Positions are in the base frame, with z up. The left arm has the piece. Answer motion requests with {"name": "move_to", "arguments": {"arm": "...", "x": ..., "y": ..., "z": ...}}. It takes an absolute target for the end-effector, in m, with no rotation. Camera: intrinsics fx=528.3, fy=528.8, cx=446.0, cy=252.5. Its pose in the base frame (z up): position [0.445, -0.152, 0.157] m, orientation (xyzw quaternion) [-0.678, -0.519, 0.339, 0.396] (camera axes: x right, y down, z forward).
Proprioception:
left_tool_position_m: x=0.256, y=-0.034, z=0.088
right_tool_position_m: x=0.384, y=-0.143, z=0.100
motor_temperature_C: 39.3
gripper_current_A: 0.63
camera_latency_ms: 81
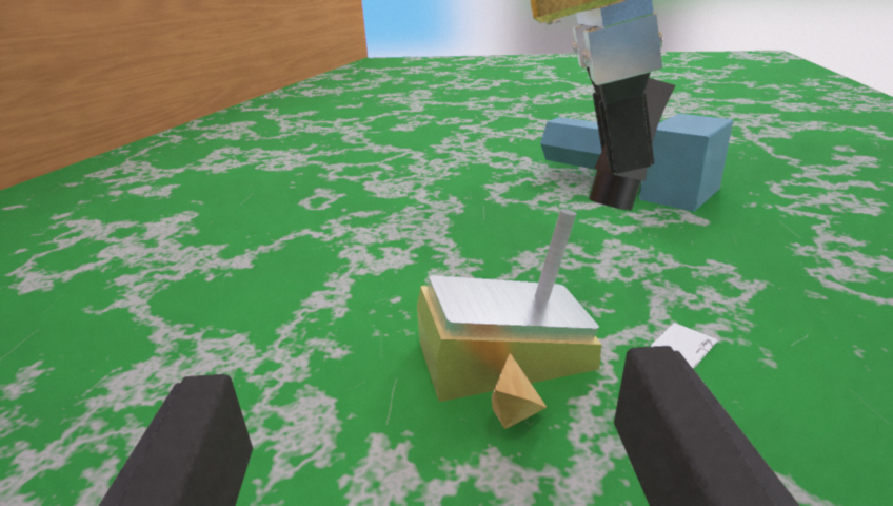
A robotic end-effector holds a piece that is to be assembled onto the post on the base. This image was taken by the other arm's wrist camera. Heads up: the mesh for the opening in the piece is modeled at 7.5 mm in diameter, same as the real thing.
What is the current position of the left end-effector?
x=0.256, y=-0.034, z=0.088
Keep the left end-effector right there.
{"name": "move_to", "arguments": {"arm": "left", "x": 0.256, "y": -0.034, "z": 0.088}}
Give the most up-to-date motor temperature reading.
39.3 C
